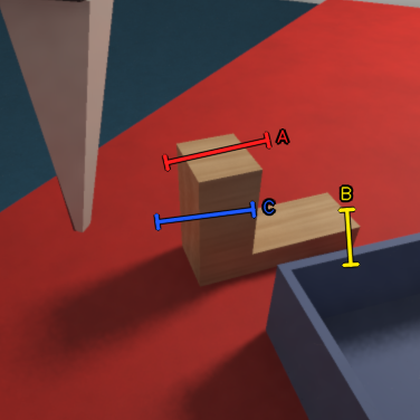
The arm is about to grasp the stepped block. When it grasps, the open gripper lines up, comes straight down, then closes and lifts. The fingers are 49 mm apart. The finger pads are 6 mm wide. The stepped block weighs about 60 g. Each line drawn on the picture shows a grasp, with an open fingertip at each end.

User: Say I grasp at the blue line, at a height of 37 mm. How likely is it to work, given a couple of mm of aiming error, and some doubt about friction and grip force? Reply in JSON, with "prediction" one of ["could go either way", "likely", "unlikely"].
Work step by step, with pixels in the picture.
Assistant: Open fingertips: (157, 222) and (253, 209)
Way in: clear.
The fingers overlap it by 31 mm from their tips.
Width at the pads: 29 mm
Once gripped, the pads press on it about 5° from head-on.
Weight: about 60 g
Center of mass: (243, 219), 16 mm horizontally from the middle of where it's gripped
The pads can hold that.
Answer: {"prediction": "likely"}
